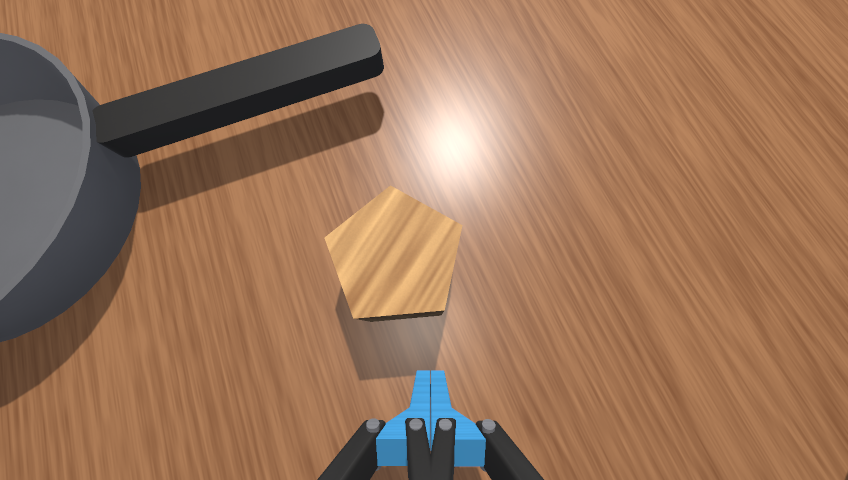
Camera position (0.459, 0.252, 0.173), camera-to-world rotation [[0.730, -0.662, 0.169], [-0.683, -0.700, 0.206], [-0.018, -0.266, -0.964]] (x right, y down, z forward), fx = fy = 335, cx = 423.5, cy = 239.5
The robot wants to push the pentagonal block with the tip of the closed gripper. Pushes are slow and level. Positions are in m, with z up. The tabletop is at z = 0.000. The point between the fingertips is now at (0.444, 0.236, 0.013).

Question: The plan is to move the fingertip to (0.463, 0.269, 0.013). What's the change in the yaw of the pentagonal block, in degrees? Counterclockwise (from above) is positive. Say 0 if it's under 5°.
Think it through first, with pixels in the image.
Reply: The push goes from (430, 382) to (411, 299).
In the image, it goes mostly up.
The center of mass is at (399, 263).
The push's line passes through the center of mass.
Pushing up, through the center of mass, slides it with almost no turn.
Answer: 0
